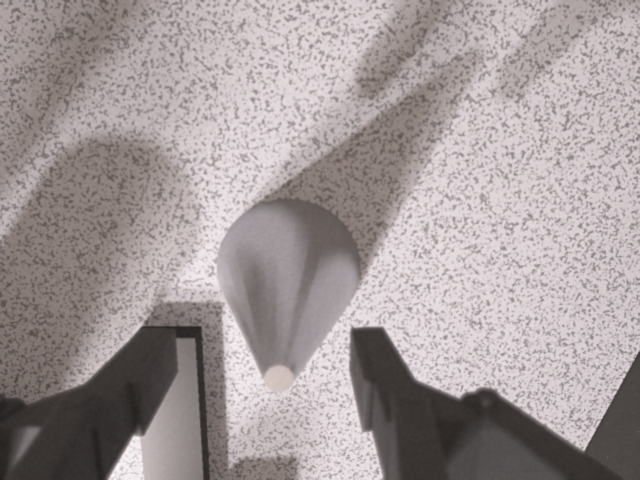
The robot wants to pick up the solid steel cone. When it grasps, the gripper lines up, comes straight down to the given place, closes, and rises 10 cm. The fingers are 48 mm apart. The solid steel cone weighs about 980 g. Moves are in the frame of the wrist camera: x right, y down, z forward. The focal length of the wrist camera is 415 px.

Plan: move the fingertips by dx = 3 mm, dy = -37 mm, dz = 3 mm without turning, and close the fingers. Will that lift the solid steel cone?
No.

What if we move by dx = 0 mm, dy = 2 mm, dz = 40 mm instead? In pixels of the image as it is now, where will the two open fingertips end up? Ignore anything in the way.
[214, 326] and [341, 325]

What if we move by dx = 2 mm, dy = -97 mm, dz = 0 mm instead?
[185, 1] and [357, 6]

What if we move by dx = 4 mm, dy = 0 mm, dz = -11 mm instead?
[177, 361] and [367, 359]

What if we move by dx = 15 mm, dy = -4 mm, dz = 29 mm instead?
[249, 315] and [386, 315]

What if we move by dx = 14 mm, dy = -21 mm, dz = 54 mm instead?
[257, 264] and [374, 264]

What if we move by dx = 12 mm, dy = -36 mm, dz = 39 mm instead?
[245, 225] and [373, 225]

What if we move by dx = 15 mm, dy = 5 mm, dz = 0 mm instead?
[233, 367] and [403, 365]

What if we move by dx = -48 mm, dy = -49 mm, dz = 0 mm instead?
[5, 172] and [180, 174]
